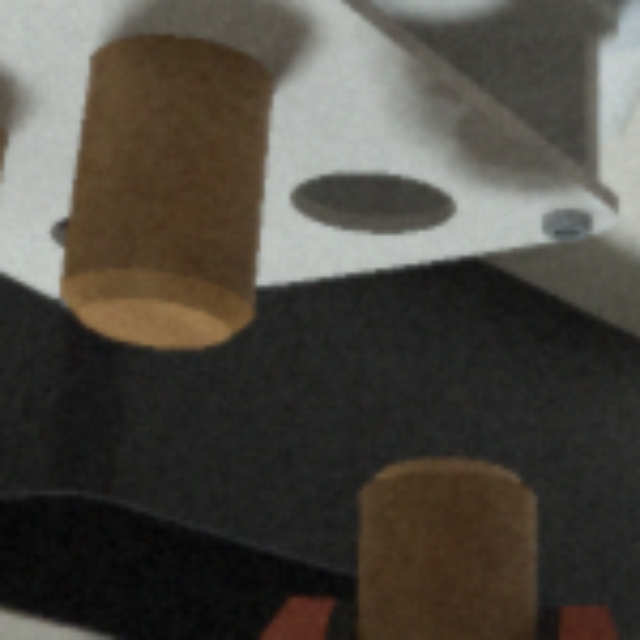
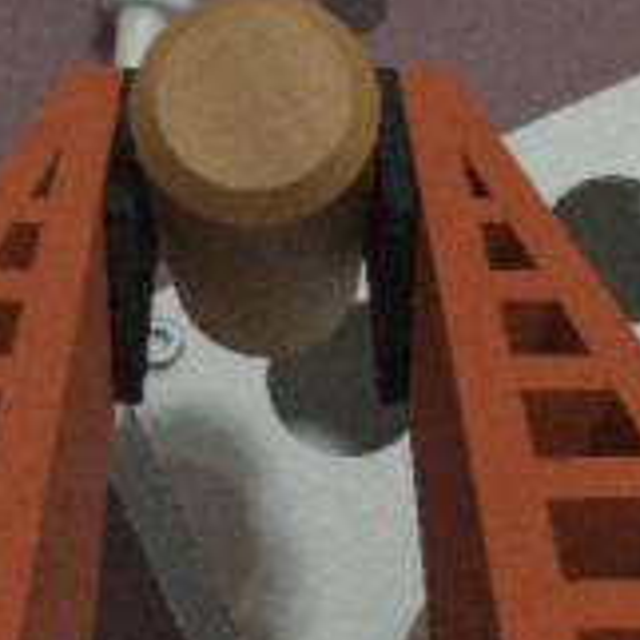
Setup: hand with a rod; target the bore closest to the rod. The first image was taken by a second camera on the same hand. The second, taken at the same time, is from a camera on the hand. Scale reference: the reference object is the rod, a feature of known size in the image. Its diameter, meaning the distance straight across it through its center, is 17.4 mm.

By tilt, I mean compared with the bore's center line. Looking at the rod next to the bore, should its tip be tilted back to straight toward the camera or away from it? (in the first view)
Its tip should be tilted back toward the camera.
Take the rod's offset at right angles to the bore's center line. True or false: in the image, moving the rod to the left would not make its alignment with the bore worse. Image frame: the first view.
True
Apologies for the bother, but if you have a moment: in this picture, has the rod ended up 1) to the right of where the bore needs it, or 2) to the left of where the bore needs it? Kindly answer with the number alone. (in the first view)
1
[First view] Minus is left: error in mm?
9.0 mm
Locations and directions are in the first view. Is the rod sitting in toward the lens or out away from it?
out
